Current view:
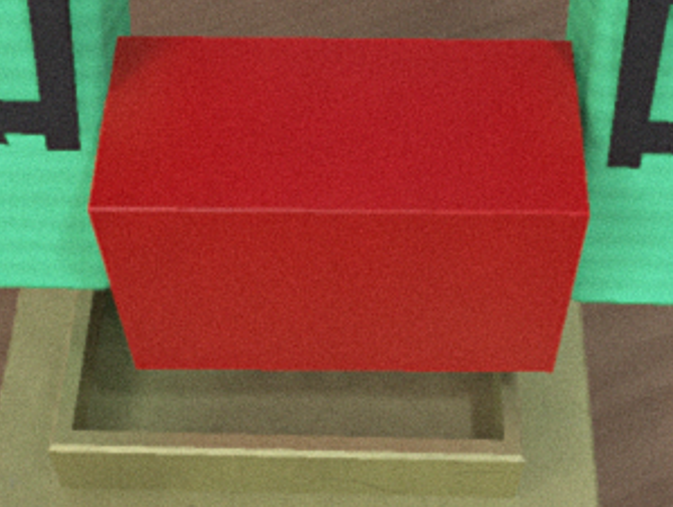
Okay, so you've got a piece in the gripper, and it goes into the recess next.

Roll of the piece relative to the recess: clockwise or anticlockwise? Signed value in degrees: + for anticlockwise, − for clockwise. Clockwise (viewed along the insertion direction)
0
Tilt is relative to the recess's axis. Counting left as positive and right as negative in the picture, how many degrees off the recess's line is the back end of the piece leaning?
2°
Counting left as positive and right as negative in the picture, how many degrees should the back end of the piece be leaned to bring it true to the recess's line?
-2°
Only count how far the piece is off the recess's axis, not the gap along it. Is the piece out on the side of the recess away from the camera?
Yes
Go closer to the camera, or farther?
Closer.
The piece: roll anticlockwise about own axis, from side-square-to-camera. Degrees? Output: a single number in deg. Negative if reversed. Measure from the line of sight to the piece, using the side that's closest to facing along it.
-3
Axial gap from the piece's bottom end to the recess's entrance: 5.6 mm
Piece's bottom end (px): [346, 288]
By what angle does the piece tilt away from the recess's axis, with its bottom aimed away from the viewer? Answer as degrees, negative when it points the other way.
0
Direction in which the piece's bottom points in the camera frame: [-0.01, 0.56, 0.83]
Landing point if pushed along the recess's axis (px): [345, 322]
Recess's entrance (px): [294, 341]
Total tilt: 2°
